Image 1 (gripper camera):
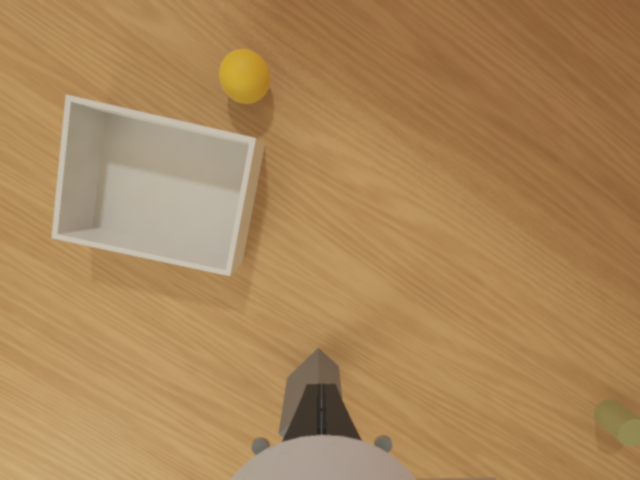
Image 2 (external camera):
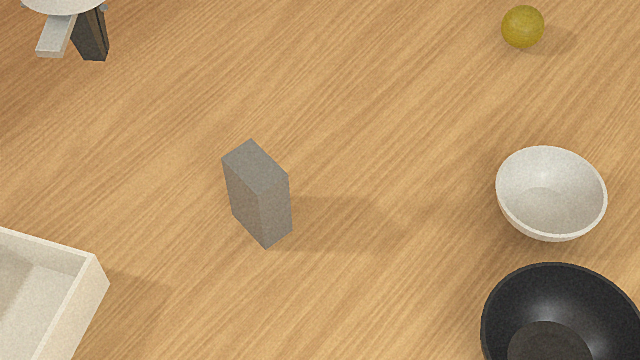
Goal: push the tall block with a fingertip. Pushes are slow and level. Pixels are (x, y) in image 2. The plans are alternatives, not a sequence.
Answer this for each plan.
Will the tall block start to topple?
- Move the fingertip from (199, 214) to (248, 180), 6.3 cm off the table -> Yes.
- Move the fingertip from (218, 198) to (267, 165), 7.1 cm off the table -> Yes.
